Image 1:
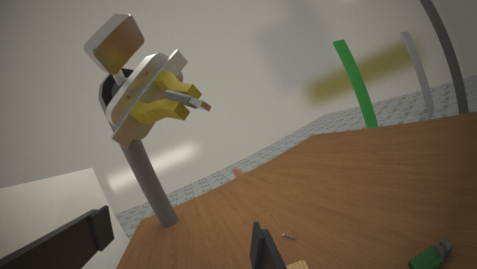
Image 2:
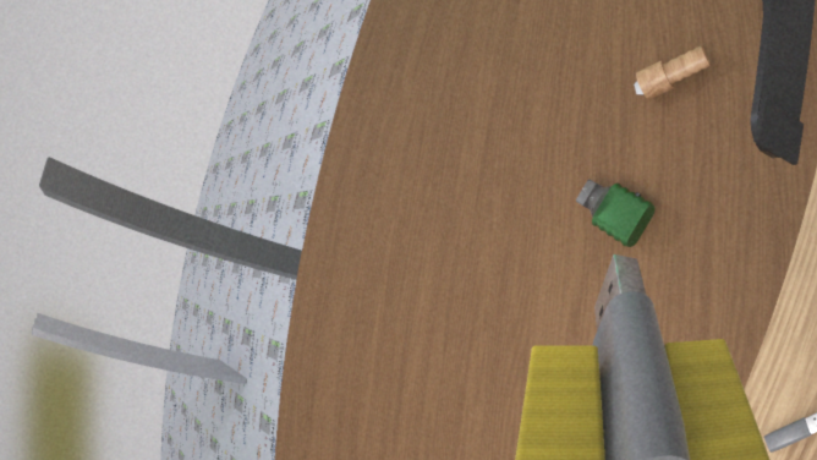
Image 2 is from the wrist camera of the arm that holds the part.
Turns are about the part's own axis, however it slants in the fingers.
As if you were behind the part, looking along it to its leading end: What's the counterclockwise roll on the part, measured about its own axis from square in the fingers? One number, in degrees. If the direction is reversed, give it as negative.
-14.3
